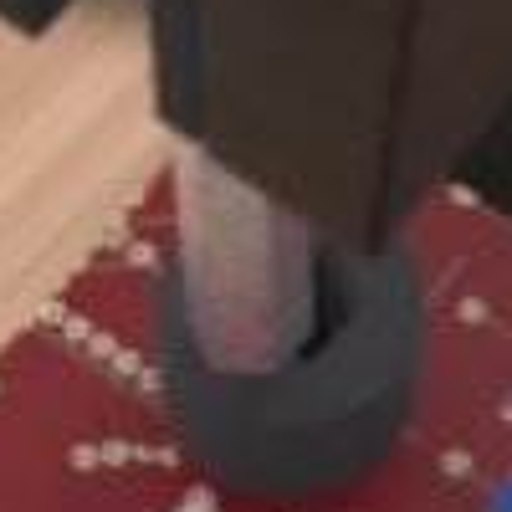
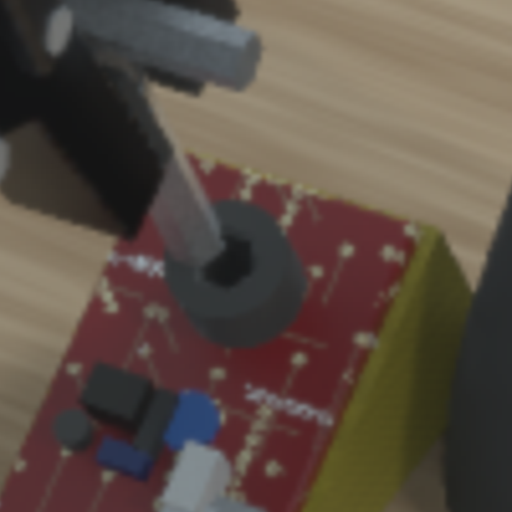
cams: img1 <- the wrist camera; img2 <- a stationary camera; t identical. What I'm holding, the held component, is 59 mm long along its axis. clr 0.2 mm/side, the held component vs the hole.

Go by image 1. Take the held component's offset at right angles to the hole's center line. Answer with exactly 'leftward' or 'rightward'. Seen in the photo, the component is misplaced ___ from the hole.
leftward
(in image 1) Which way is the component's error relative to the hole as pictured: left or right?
Left
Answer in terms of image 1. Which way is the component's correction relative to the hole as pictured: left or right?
Right
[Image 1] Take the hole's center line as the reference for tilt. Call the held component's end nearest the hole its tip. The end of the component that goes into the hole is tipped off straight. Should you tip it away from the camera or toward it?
away
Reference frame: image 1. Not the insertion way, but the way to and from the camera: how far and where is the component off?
2 mm too close to the camera
